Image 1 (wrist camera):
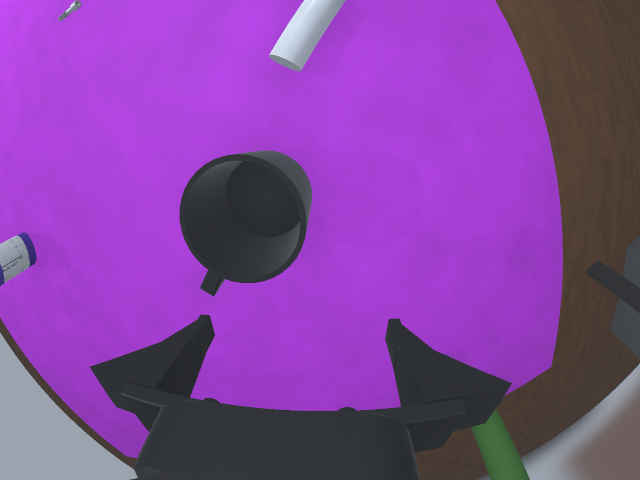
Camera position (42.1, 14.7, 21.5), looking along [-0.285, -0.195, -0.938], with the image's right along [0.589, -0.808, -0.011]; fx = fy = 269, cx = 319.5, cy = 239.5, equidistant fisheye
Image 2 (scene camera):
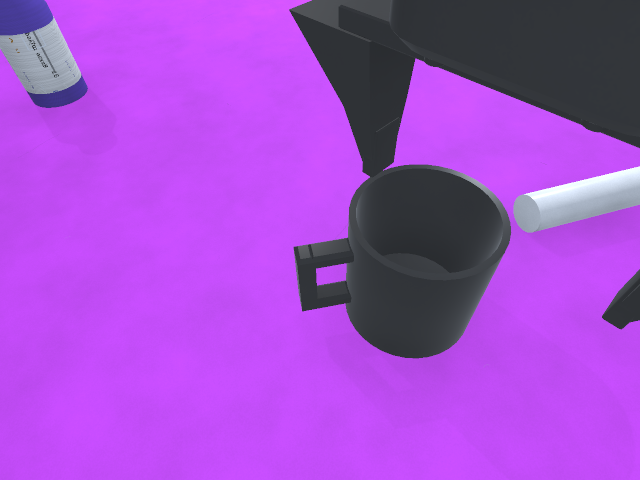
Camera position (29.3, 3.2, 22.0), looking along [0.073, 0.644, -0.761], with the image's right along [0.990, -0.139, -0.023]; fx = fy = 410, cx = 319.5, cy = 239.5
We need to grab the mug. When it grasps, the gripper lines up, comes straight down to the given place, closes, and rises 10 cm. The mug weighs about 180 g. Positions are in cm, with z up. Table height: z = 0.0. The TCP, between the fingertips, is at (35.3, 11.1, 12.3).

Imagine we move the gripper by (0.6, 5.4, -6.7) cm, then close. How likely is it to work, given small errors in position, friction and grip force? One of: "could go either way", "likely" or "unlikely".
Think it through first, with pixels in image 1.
Open fingertips: (186, 212) and (303, 210)
Their height above the table: 5.6 cm
Way in: a finger hits the mug at (302, 225).
Answer: unlikely

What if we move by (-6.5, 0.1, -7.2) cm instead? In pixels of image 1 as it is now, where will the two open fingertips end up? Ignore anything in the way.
(211, 319) and (308, 324)

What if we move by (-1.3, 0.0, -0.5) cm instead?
(206, 334) and (366, 340)

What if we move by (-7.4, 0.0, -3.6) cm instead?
(192, 353) and (299, 363)

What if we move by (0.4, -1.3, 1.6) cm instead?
(231, 359) and (421, 359)

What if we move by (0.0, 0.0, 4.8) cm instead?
(170, 407) and (413, 420)

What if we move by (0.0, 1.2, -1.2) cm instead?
(199, 297) and (362, 301)

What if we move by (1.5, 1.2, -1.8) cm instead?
(216, 271) and (381, 273)

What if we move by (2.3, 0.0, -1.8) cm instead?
(245, 272) and (411, 272)
